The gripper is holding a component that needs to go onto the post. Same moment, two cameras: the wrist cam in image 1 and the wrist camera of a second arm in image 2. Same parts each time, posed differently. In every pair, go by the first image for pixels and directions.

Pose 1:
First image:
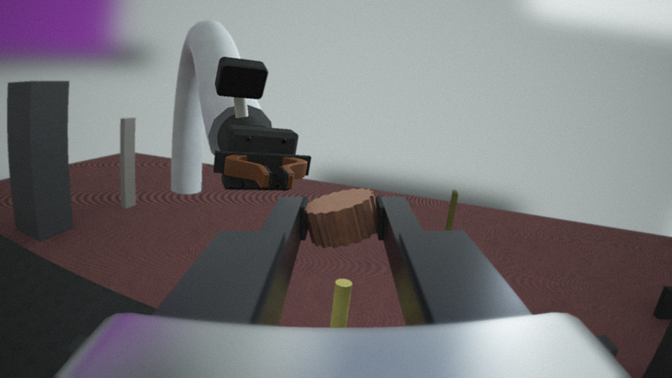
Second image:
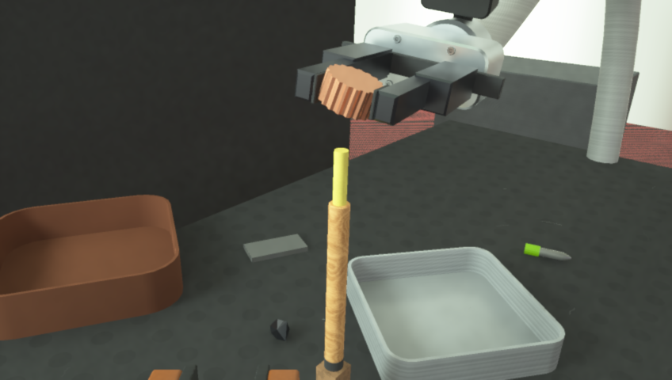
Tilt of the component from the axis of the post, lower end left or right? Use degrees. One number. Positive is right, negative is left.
20
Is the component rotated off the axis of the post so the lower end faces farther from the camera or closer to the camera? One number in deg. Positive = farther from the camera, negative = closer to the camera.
1
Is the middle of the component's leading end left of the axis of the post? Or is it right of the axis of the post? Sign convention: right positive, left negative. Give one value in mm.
-1.7
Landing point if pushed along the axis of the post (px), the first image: (339, 282)

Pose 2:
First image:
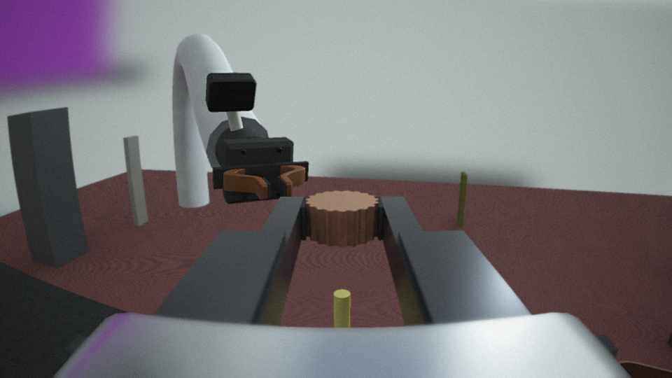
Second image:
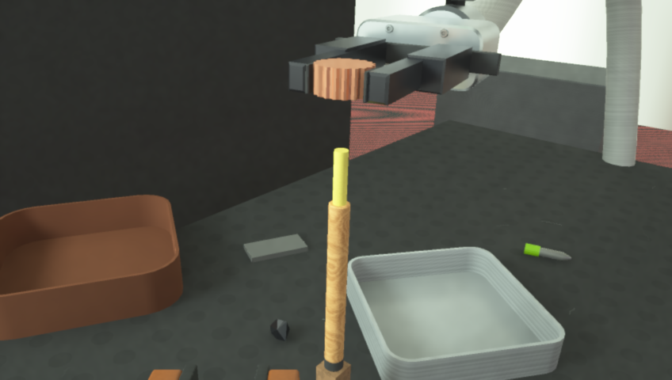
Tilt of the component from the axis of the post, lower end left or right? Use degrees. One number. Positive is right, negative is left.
0
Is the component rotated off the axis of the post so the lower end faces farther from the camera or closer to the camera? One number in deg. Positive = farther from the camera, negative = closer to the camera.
0
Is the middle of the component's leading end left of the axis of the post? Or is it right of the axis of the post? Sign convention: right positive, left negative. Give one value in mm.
0.0
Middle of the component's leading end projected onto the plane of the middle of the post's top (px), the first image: (342, 293)

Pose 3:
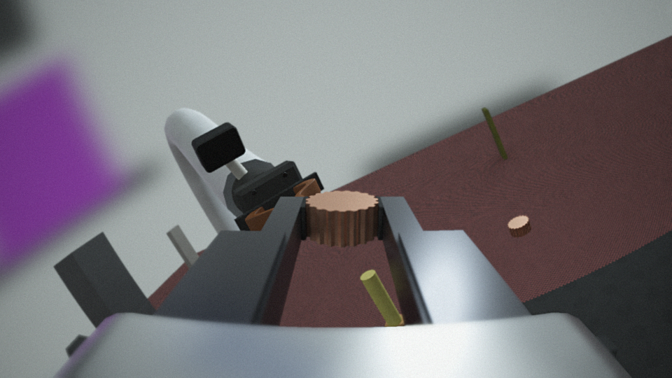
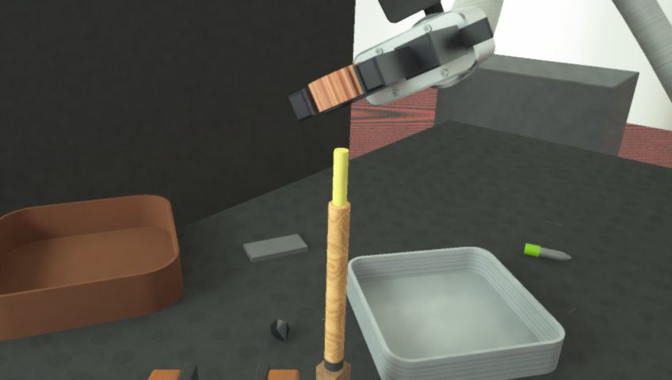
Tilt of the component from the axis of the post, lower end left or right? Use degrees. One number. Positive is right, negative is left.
-28
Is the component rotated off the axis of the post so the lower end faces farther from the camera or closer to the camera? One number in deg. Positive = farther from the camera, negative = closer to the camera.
6
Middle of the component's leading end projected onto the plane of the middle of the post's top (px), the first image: (368, 279)

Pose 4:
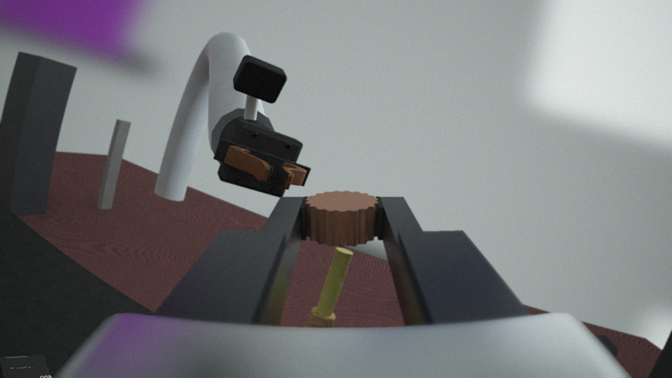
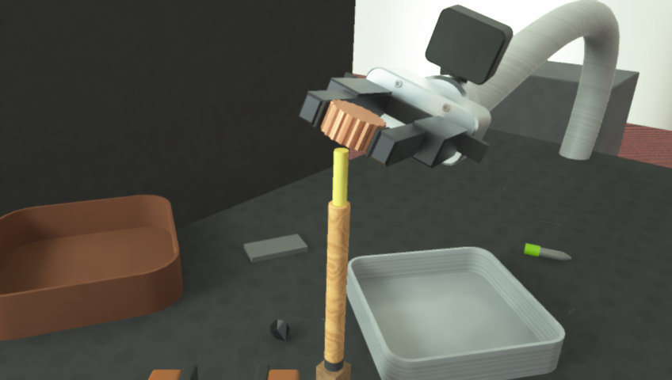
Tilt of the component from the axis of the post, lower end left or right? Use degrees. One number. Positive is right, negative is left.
17
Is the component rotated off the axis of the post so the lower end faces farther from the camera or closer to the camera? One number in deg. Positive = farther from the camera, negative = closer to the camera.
12
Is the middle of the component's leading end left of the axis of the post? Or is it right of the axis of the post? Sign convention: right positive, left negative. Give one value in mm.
-3.2
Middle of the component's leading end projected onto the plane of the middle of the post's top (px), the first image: (336, 248)

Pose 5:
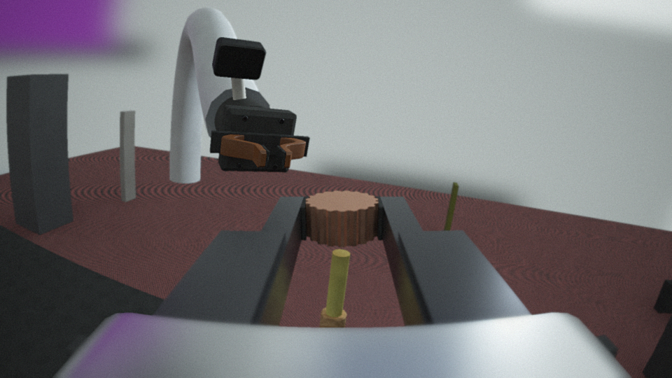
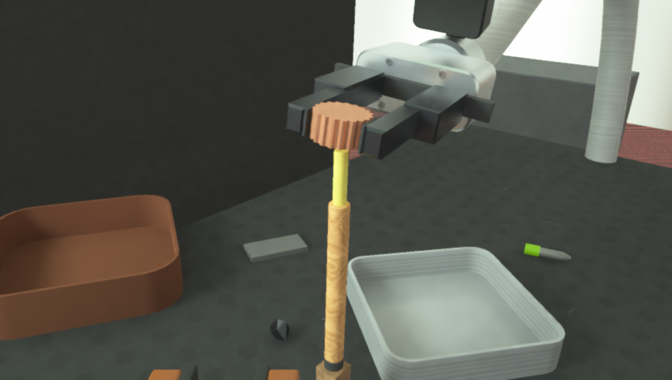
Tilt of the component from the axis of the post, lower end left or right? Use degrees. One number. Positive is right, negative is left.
6
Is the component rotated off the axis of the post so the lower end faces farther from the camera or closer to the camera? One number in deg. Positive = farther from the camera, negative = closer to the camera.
0
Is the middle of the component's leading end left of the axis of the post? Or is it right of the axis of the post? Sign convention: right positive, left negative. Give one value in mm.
-0.7
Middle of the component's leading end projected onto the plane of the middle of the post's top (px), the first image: (340, 248)
